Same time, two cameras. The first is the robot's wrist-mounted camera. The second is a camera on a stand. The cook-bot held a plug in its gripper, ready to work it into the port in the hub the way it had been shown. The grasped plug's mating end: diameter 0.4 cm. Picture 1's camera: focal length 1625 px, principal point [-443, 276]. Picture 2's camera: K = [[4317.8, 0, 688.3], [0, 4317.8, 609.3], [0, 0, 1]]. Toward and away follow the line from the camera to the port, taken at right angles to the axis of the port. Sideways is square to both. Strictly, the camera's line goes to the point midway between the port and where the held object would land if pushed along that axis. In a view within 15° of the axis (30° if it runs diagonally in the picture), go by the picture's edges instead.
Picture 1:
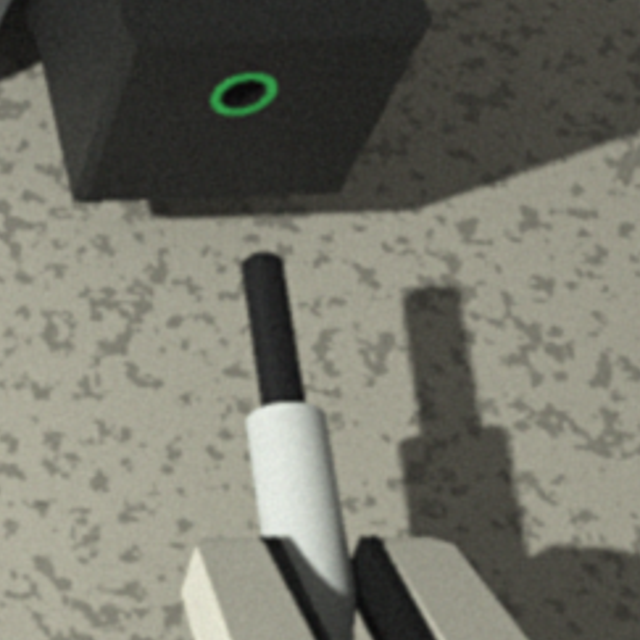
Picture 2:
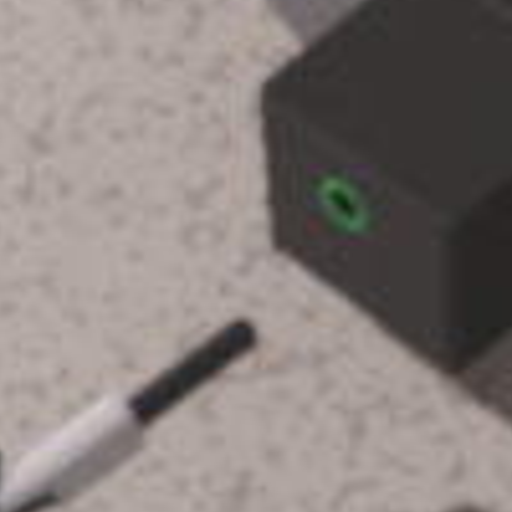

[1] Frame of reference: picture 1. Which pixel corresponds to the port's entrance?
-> [243, 94]

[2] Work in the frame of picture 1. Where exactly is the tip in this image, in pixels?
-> [261, 258]

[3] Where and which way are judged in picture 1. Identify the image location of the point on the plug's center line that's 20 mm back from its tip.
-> [288, 438]

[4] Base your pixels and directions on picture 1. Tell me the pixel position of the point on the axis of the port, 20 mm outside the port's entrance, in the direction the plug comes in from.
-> [294, 252]

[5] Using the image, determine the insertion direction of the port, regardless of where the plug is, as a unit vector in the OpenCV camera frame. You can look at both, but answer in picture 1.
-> [0.00, -0.82, 0.58]

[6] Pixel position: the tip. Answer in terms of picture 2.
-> [250, 327]

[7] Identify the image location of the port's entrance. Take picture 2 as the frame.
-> [343, 204]

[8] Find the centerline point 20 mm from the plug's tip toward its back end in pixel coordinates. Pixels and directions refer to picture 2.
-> [112, 432]

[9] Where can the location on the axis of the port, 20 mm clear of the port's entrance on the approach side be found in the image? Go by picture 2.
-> [217, 309]

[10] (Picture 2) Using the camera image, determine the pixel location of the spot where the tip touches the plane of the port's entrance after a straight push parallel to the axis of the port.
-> [346, 247]

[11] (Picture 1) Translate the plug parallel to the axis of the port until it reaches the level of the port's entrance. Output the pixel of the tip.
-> [225, 140]

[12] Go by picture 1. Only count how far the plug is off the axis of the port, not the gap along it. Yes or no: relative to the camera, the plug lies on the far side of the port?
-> Yes

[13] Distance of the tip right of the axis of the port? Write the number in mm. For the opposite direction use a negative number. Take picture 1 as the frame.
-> -3

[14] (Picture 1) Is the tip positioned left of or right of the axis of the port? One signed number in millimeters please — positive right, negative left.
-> -3

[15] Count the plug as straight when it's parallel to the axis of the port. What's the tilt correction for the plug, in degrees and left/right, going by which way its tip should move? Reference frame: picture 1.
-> 6.4° left

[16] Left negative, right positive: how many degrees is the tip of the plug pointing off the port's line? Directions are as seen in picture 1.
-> 6.4°
